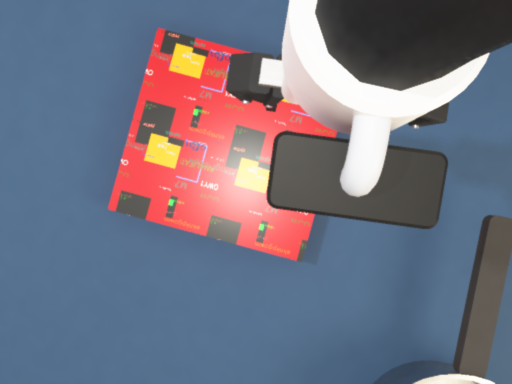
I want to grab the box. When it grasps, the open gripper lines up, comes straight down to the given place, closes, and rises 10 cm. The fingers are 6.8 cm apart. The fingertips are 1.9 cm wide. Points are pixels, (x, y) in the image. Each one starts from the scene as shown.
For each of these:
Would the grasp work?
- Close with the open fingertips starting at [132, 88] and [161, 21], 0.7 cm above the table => No.
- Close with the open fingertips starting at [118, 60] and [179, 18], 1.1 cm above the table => No.
